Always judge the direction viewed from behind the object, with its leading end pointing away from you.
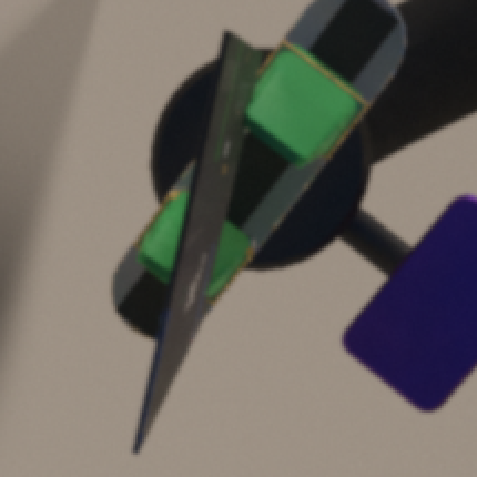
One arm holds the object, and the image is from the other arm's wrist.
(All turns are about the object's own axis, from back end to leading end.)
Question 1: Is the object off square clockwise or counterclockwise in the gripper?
clockwise
